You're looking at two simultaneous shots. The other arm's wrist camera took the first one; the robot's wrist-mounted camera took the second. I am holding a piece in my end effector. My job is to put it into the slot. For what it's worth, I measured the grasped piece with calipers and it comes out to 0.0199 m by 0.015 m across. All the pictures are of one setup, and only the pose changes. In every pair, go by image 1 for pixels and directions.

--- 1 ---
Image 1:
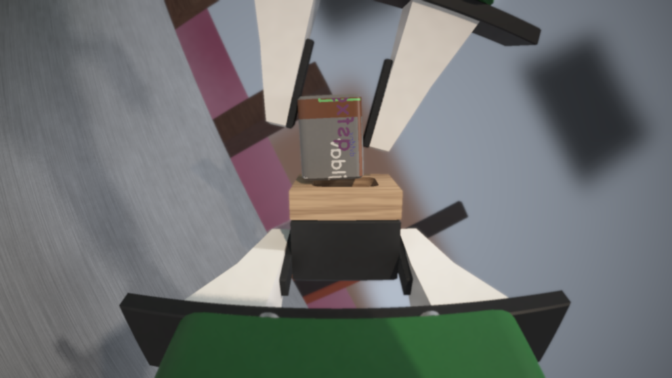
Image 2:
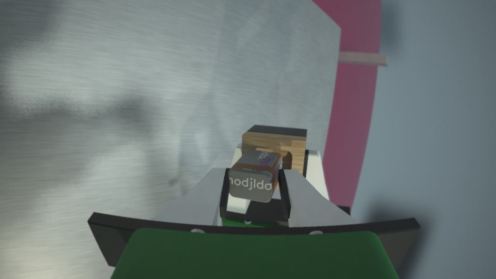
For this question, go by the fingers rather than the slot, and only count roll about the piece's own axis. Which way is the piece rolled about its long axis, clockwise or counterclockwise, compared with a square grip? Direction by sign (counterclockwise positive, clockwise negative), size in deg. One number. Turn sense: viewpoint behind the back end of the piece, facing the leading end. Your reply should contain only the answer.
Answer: 0.7
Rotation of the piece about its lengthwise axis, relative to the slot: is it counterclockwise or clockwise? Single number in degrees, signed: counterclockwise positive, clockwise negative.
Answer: 0.4
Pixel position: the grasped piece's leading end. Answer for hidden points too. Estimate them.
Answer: x=333, y=175
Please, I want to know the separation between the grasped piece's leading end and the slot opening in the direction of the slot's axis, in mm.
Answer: 2 mm

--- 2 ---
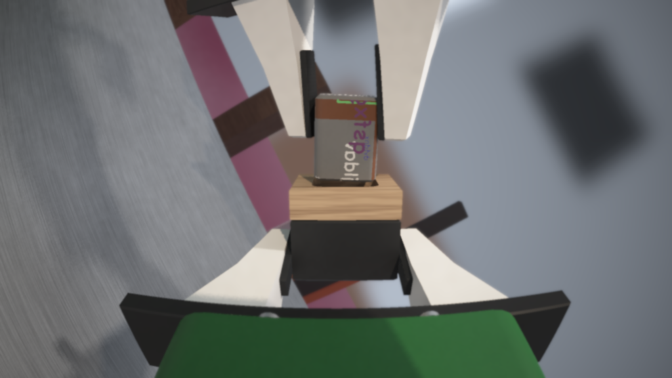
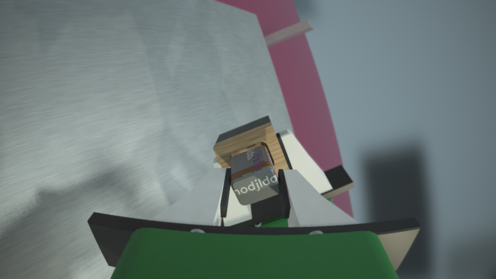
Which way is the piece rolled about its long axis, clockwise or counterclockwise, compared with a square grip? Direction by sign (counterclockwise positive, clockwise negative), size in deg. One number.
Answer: 22.2
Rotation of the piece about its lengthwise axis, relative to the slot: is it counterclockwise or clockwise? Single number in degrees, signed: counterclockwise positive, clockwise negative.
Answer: -1.1
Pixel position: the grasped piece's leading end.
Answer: x=344, y=175
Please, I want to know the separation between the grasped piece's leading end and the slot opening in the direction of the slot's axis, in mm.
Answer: 2 mm

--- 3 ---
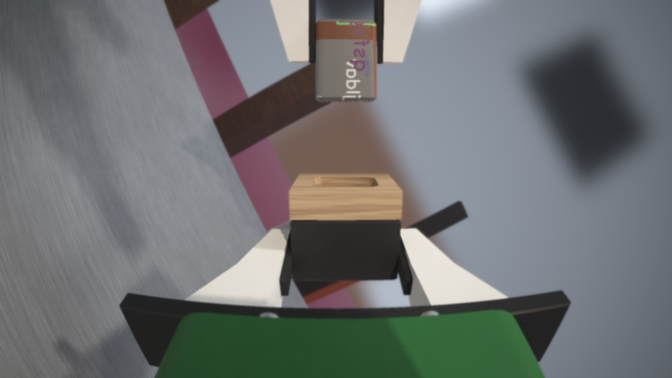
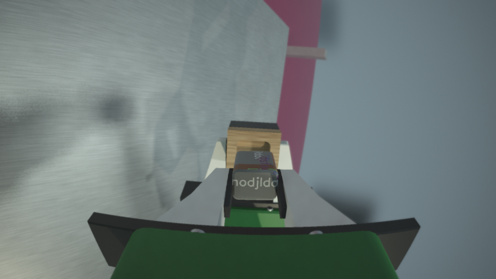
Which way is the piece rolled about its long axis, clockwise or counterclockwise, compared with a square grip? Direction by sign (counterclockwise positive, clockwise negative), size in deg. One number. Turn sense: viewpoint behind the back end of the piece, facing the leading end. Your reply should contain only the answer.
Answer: 0.0
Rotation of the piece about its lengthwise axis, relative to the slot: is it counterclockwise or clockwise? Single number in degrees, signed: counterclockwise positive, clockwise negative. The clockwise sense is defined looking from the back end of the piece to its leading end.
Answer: 2.1
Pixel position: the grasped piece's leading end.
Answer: x=345, y=101
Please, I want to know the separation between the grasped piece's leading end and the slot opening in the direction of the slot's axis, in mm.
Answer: 27 mm

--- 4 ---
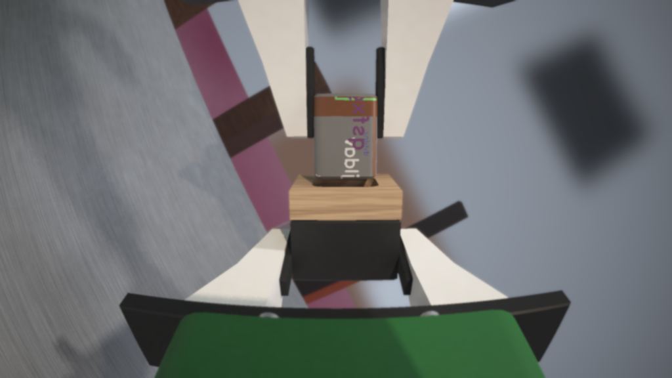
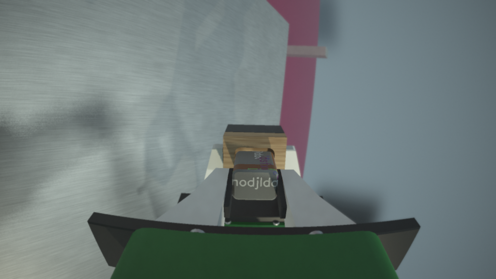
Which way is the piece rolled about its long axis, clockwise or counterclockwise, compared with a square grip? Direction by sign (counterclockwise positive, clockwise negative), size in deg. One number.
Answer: 0.0
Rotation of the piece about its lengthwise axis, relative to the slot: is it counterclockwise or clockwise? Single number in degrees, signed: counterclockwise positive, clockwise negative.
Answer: 0.0
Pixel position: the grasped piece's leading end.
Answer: x=344, y=175
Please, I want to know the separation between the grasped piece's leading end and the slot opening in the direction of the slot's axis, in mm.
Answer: 2 mm

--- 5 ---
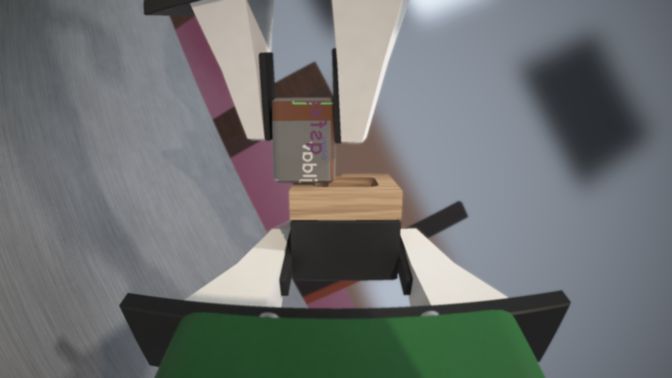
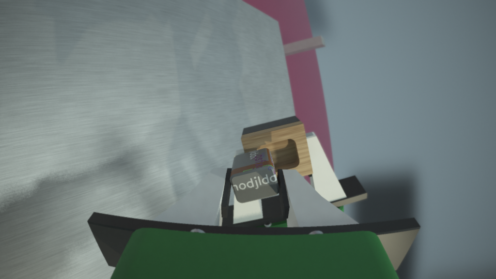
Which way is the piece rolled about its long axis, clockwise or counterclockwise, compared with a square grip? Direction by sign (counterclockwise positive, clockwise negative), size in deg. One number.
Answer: 16.7
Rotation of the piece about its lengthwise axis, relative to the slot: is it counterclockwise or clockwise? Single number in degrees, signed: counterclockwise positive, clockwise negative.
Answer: 1.0
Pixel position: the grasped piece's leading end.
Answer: x=305, y=178
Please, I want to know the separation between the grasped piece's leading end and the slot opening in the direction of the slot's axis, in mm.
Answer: 1 mm

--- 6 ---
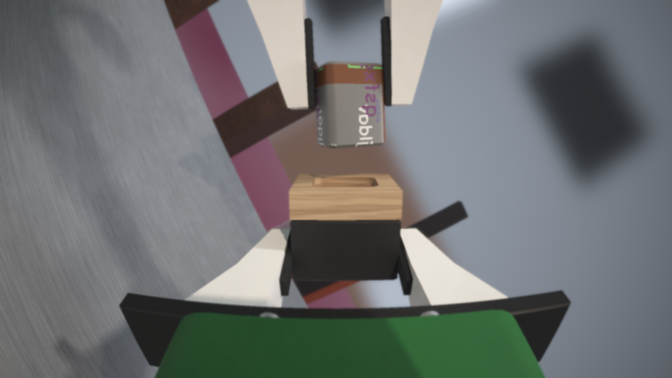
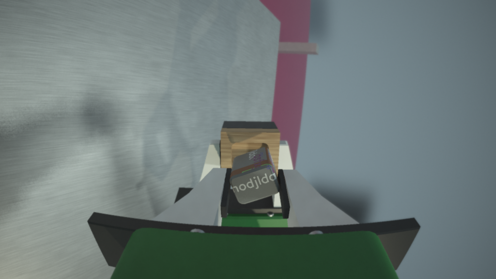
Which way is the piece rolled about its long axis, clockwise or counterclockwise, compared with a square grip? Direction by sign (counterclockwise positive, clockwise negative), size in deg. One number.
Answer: 21.3
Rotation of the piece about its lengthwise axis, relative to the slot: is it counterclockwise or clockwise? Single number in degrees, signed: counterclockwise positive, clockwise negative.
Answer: 21.3
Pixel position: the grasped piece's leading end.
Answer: x=351, y=145
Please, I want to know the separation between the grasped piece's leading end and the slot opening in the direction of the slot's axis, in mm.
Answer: 12 mm
